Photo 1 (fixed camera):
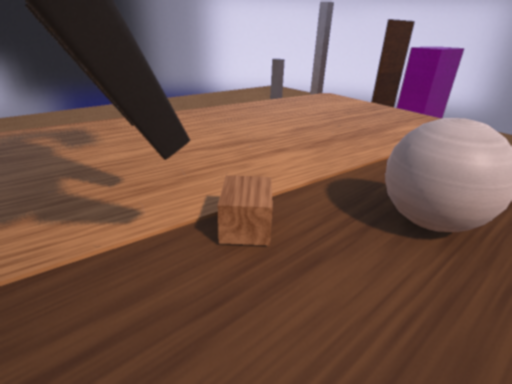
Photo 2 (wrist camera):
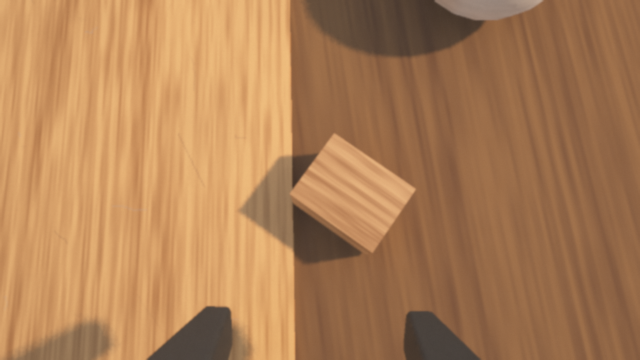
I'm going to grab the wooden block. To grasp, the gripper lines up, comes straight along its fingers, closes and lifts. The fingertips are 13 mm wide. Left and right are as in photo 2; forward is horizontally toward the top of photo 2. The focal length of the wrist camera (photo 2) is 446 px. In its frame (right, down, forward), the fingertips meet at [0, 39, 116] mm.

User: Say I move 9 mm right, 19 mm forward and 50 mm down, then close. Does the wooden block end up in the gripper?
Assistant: No

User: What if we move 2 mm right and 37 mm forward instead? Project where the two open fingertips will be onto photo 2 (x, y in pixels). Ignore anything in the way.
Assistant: [245, 186] and [408, 190]

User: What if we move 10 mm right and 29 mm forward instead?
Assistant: [272, 216] and [437, 220]

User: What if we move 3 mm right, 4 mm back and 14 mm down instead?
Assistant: [252, 332] and [406, 336]

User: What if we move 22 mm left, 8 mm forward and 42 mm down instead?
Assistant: [194, 286] and [320, 289]

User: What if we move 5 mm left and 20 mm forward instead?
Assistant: [215, 249] and [382, 253]

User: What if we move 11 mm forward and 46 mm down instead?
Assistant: [257, 277] and [379, 279]

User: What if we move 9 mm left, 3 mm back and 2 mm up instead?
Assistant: [194, 339] and [370, 343]
